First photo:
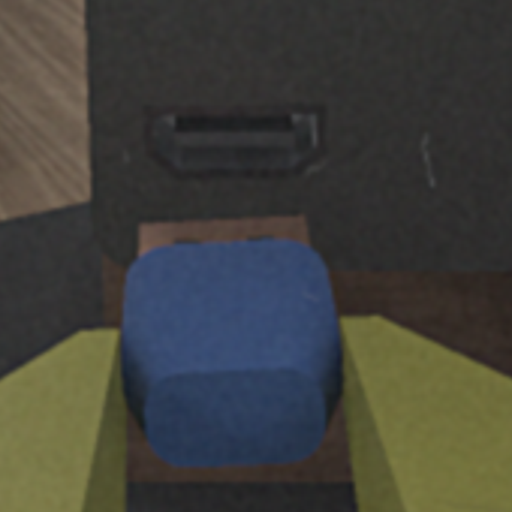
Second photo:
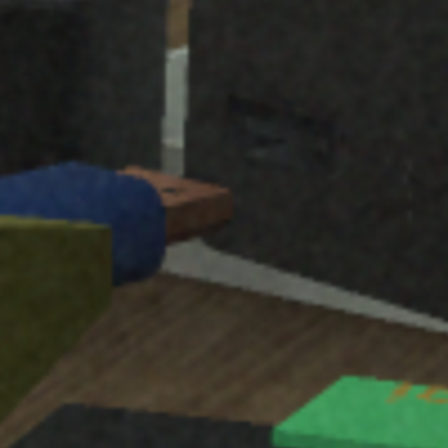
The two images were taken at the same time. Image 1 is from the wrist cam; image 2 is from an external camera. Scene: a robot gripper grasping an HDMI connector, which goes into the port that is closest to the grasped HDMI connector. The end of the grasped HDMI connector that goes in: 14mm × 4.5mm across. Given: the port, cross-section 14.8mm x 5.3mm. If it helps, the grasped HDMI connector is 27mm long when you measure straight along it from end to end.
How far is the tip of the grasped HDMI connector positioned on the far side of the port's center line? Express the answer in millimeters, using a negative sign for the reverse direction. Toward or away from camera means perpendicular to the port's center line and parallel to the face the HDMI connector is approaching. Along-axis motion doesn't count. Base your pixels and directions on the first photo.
4.6
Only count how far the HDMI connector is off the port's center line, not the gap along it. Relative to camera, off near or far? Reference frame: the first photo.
Far
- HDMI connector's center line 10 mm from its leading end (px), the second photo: (104, 221)
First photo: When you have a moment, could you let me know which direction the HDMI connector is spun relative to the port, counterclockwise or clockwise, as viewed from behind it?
Counterclockwise
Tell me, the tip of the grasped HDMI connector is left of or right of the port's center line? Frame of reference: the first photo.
Left
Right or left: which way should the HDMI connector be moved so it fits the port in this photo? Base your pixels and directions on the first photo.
right
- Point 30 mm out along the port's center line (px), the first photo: (250, 302)
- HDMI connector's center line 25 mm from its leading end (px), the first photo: (234, 405)
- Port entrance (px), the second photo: (280, 135)
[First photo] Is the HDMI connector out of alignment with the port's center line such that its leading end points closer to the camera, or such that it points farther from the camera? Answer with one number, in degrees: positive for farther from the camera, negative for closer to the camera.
0
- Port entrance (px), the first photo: (235, 142)
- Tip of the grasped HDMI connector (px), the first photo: (223, 242)
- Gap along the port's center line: 10.9 mm
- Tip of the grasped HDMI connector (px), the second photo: (184, 201)
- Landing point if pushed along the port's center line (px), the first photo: (220, 189)
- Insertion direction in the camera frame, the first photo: [0.03, -0.24, 0.97]
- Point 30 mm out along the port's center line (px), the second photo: (40, 193)
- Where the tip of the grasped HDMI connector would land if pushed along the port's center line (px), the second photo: (268, 180)
